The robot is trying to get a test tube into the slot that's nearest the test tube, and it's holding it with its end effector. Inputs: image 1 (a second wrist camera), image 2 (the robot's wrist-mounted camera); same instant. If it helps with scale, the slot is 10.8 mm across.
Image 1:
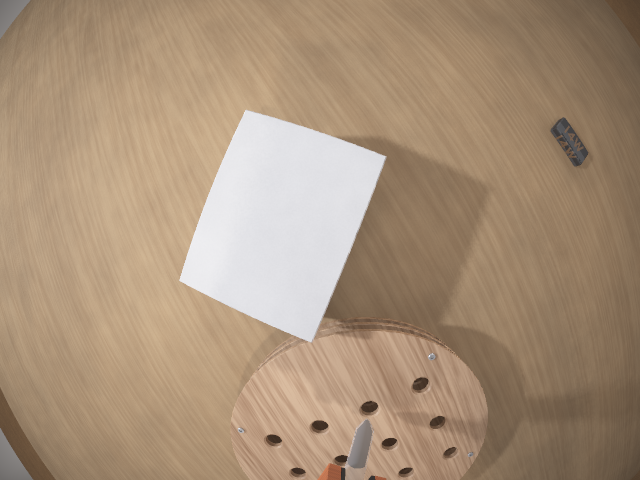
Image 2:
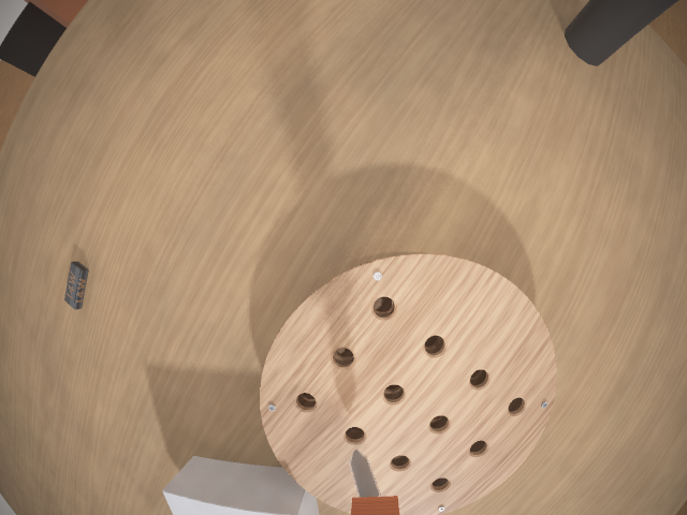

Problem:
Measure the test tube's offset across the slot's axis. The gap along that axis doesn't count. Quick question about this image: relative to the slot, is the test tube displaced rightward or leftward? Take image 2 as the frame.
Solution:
It's displaced rightward.
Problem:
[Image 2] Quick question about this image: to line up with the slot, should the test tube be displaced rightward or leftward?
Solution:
It should be displaced leftward.
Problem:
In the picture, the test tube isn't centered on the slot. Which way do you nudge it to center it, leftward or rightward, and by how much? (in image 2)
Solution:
Leftward, 1.0 mm
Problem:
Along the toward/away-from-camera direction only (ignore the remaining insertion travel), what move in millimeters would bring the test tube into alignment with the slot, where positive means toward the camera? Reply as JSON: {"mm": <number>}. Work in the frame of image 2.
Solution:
{"mm": 2.2}
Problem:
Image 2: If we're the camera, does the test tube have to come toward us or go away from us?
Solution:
toward us
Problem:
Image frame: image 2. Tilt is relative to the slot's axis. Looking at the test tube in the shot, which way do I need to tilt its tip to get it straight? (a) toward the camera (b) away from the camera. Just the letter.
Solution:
b
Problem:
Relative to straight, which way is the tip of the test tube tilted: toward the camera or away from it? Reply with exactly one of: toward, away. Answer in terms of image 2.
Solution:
toward
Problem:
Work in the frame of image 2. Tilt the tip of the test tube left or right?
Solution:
Right
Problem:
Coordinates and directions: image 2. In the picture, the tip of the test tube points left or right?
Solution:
left
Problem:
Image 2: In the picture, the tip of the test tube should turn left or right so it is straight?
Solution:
right
